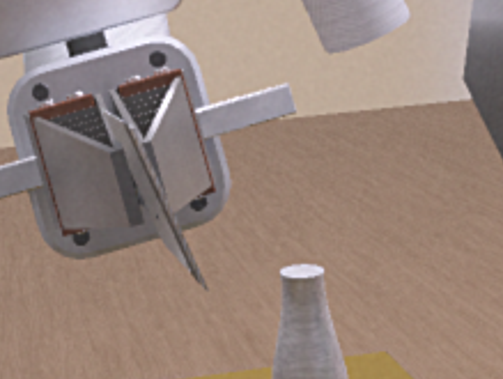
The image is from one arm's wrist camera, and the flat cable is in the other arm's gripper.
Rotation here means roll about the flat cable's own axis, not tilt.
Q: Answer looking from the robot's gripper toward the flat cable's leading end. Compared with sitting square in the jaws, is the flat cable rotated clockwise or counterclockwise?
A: clockwise
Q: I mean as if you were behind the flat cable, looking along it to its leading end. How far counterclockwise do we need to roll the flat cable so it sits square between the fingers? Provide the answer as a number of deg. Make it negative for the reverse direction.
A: 8.9
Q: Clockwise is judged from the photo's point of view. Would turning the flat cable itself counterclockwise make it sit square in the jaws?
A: no
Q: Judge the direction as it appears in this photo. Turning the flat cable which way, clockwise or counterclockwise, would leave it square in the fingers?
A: clockwise
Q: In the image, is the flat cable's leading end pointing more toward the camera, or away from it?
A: toward
